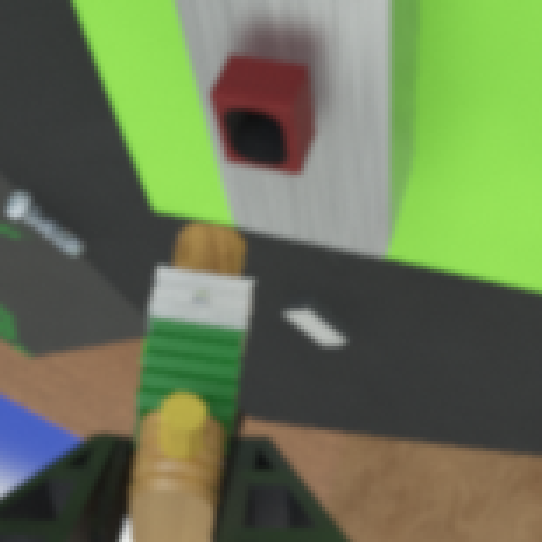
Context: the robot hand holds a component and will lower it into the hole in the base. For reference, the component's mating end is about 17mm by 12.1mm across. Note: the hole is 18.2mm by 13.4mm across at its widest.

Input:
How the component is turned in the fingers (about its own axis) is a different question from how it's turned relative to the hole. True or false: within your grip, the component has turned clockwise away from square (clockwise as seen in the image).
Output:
True

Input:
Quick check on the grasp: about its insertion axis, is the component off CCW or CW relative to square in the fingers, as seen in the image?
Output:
CW

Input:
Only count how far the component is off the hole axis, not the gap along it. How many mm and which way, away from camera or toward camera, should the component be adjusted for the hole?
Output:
4.7 mm away from the camera.

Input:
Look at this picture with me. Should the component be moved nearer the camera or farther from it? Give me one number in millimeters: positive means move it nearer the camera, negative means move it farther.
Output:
-4.7 mm

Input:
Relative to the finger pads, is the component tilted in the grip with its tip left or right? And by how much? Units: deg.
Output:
0.0°

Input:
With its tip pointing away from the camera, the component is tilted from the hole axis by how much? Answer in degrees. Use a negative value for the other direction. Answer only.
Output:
+19.4

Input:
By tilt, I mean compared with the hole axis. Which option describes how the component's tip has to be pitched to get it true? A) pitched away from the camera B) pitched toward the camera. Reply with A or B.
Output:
B

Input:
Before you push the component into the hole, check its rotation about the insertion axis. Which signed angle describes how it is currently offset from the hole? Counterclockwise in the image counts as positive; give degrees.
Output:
-12.3°

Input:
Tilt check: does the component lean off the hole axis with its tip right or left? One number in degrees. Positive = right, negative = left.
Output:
-8.8

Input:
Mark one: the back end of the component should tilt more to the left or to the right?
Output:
left

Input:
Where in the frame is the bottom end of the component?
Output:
[209, 256]

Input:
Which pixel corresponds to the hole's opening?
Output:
[255, 137]

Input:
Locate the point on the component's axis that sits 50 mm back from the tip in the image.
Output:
[175, 493]

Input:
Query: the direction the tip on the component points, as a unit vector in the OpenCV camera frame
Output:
[0.00, -0.76, 0.64]

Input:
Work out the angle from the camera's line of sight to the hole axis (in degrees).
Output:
55.0°

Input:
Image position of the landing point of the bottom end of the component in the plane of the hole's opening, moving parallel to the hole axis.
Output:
[262, 126]
